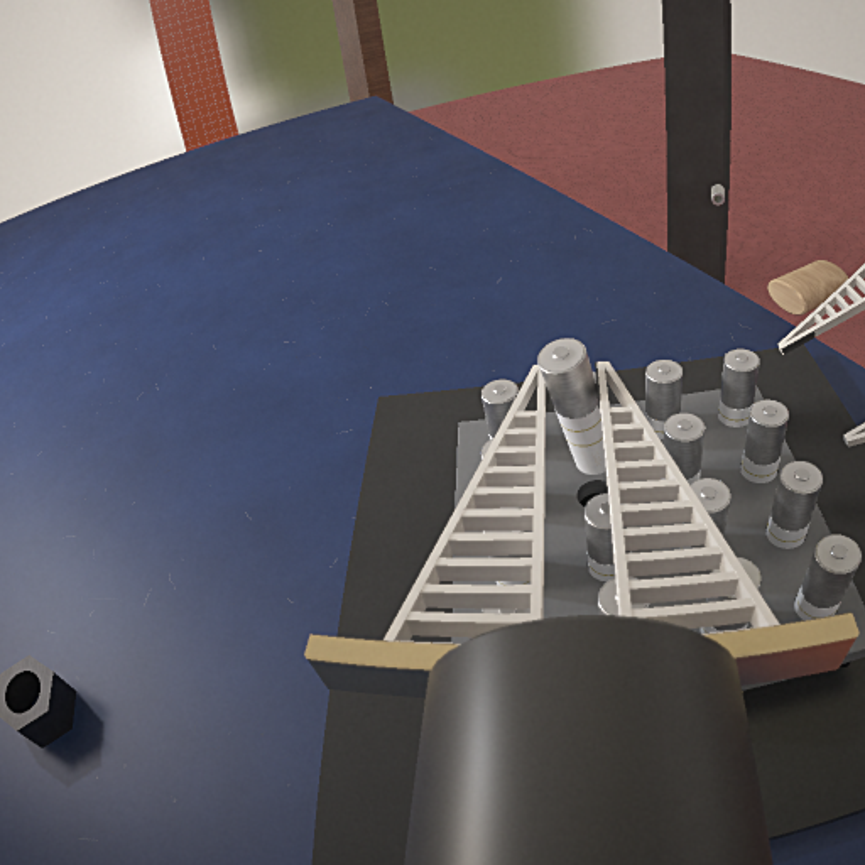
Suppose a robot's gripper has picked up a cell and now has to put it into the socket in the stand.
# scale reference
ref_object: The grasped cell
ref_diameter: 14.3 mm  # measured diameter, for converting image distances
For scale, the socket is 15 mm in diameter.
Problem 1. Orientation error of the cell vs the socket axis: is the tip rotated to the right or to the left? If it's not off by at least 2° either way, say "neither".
right
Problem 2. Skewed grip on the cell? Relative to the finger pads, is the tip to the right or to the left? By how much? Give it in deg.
right, 11°
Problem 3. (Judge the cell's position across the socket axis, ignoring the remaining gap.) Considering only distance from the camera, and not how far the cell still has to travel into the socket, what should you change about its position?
Move it farther from the camera
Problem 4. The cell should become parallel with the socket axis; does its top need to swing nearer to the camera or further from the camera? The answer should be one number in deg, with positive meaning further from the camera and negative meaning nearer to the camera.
6
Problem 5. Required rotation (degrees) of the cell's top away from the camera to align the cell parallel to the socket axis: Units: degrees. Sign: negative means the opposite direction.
6
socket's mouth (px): (597, 494)
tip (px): (596, 458)
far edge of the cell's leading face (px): (595, 442)
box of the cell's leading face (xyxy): [575, 441, 617, 475]
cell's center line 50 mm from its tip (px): (561, 354)
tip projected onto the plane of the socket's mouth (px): (598, 505)
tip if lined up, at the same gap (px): (594, 447)
